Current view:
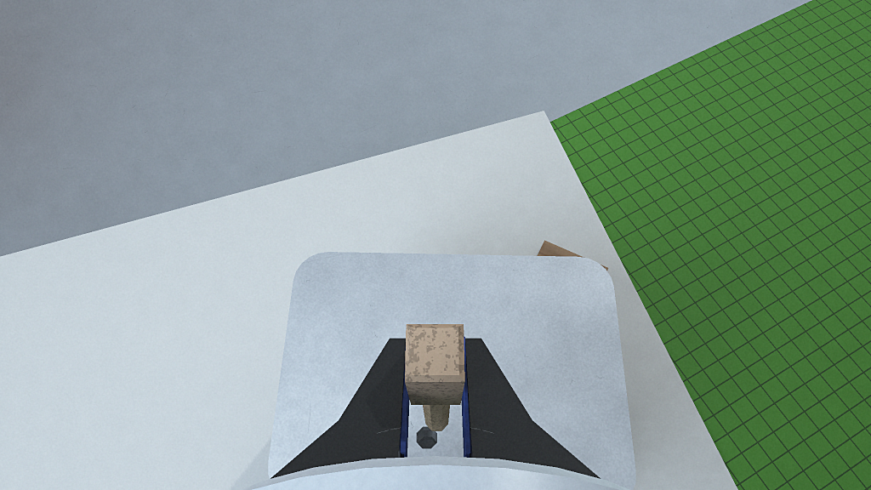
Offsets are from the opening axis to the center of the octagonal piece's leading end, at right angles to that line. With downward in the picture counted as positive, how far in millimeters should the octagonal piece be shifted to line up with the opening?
+2.0 mm
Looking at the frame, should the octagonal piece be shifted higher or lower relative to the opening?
Lower
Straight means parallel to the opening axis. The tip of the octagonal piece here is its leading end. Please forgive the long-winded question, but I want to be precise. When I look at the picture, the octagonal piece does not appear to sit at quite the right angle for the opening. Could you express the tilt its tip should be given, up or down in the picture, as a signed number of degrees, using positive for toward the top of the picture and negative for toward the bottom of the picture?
-2°
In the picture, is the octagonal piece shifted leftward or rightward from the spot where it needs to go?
It's shifted rightward.
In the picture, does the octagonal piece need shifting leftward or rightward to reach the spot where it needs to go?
It needs shifting leftward.
